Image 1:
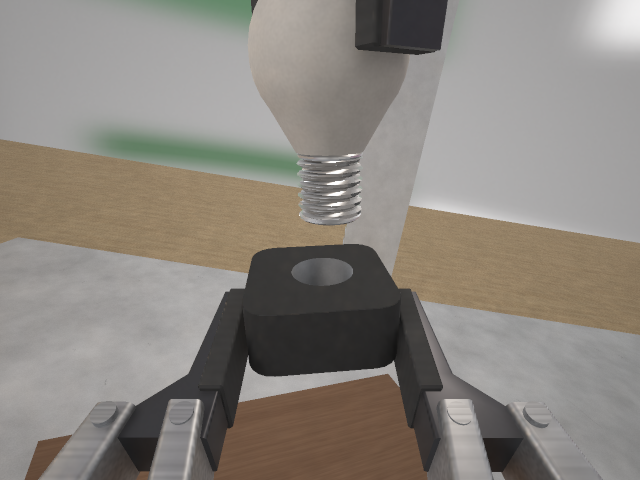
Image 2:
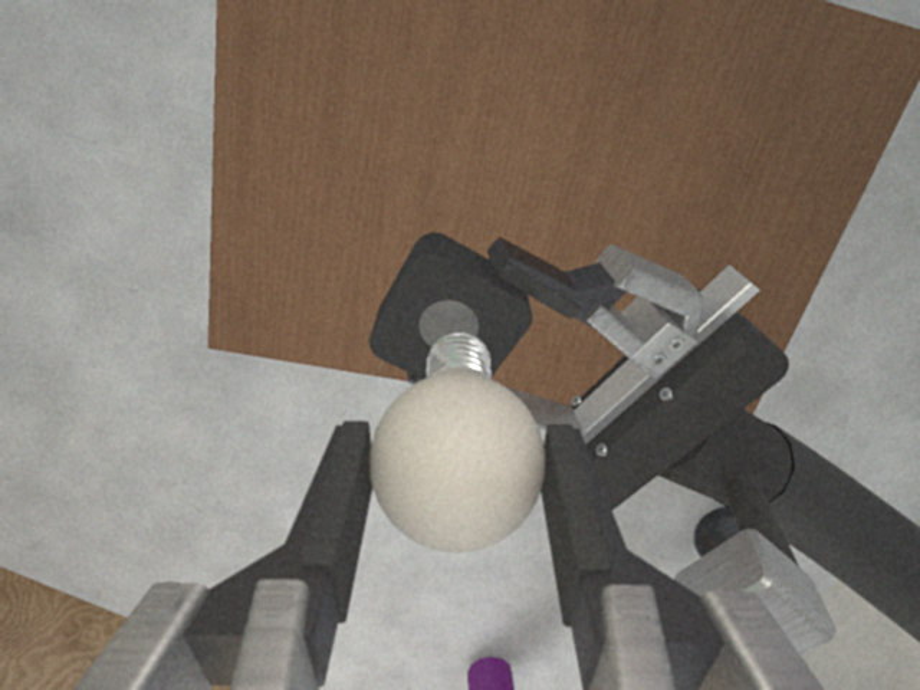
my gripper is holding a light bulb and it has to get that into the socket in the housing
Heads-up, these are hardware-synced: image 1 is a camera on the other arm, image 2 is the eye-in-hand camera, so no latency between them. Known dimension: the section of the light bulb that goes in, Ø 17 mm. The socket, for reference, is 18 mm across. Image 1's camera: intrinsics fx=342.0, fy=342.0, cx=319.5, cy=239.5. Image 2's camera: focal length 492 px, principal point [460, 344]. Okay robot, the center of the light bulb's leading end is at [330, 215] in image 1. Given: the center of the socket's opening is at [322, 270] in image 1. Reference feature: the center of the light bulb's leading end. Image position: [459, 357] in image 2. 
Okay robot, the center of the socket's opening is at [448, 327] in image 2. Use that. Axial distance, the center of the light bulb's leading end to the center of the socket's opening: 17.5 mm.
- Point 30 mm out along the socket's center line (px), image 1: [320, 167]
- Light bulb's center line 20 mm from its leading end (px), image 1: [329, 138]
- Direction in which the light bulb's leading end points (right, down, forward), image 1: [0.02, 0.93, 0.37]
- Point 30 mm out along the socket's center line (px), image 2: [445, 386]
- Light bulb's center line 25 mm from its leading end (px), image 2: [458, 417]
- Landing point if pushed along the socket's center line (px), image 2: [459, 325]
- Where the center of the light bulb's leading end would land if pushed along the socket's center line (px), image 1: [330, 274]
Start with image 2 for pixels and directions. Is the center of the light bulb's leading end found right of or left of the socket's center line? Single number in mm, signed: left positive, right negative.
-3.3
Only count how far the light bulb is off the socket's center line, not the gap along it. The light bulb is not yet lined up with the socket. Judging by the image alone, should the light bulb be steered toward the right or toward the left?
Toward the left
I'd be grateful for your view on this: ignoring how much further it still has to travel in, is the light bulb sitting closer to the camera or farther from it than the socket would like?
closer
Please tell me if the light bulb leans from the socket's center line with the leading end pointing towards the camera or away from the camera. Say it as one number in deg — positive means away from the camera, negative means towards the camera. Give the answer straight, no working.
0
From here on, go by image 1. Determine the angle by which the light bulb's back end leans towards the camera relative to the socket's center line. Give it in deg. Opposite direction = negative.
0
